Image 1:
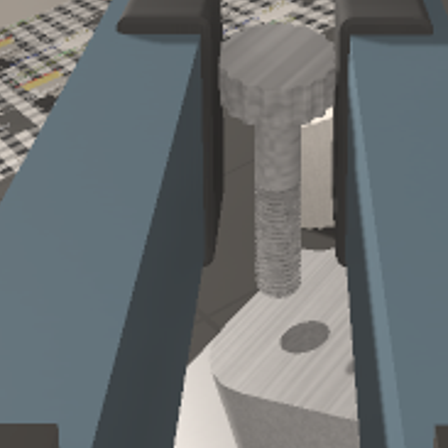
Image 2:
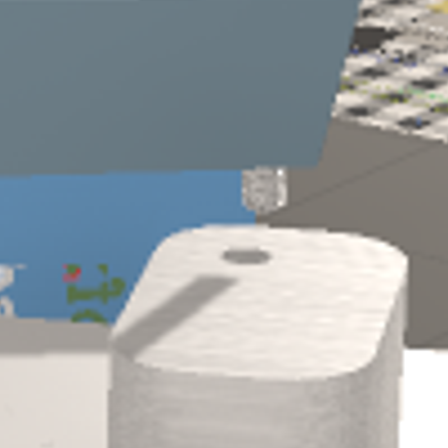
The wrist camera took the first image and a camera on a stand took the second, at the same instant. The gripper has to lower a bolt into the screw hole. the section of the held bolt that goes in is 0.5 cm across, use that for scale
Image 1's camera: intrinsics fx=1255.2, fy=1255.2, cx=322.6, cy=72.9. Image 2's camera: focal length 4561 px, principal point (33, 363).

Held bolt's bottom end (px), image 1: (278, 283)
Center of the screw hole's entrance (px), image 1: (304, 336)
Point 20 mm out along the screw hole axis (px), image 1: (258, 183)
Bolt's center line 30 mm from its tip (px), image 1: (277, 62)
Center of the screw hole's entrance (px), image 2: (246, 256)
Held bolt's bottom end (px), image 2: (264, 201)
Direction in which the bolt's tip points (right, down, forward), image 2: [0.06, 0.79, 0.61]
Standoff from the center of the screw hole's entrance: 6 mm
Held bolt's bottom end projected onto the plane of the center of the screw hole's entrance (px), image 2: (262, 249)
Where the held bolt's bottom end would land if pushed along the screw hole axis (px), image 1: (290, 325)
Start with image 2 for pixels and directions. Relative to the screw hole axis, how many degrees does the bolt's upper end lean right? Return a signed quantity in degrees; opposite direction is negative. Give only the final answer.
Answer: -4
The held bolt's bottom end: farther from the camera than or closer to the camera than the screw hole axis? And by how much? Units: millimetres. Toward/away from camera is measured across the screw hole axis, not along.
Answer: Farther, 3 mm
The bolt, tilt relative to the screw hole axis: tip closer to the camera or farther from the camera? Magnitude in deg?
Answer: Farther, 18°
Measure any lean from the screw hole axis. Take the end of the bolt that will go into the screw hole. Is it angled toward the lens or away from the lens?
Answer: Away from the lens
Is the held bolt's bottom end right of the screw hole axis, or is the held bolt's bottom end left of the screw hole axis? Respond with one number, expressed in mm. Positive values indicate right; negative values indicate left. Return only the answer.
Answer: 2
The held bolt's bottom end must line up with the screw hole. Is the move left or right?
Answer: Left
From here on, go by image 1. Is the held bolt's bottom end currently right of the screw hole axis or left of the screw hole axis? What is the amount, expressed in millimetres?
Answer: Left, 1 mm
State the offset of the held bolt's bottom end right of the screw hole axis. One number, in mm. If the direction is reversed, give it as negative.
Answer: -1
